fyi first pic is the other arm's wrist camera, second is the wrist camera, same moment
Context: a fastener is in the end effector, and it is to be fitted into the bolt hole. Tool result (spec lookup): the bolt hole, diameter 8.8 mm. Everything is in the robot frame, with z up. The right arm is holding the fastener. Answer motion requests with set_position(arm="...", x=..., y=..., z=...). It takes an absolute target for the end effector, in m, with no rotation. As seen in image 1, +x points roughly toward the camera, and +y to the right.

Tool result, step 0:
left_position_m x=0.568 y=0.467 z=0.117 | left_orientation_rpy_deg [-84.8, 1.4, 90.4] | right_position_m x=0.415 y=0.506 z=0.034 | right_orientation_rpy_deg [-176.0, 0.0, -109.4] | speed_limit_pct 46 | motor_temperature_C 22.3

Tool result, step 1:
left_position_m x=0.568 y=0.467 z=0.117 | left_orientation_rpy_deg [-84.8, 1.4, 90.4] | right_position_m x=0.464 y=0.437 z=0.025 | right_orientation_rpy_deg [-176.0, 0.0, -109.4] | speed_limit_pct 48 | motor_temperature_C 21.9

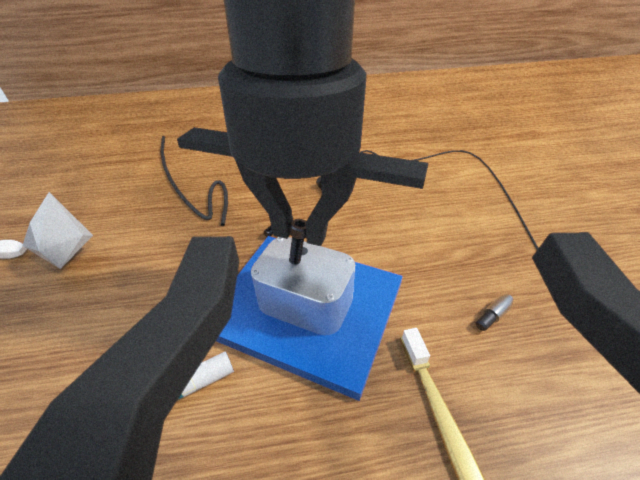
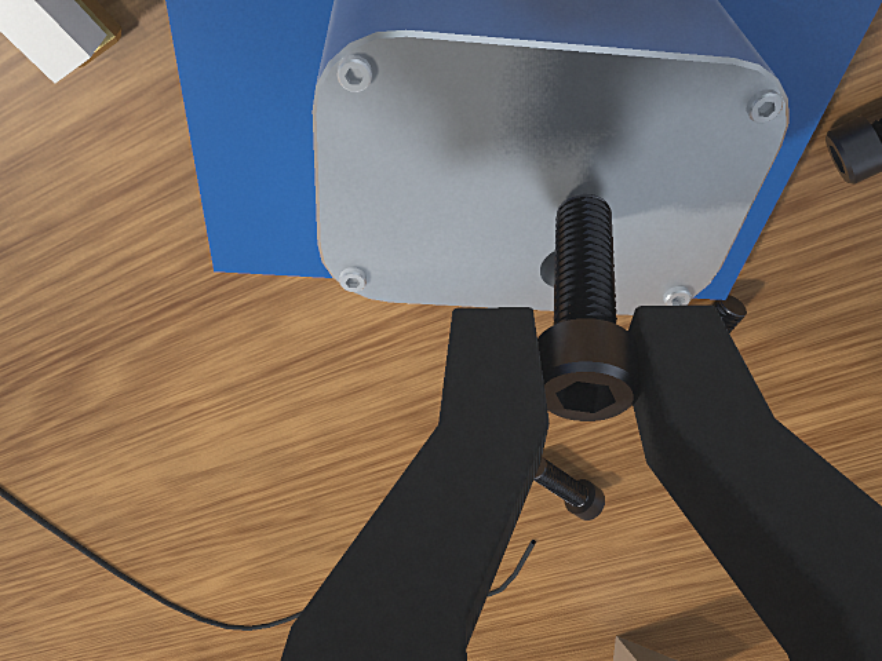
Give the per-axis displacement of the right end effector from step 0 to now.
x=0.049 y=-0.069 z=-0.009
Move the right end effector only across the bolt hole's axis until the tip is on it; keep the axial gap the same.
set_position(arm="right", x=0.453, y=0.441, z=0.025)
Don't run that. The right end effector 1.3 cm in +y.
set_position(arm="right", x=0.464, y=0.450, z=0.025)
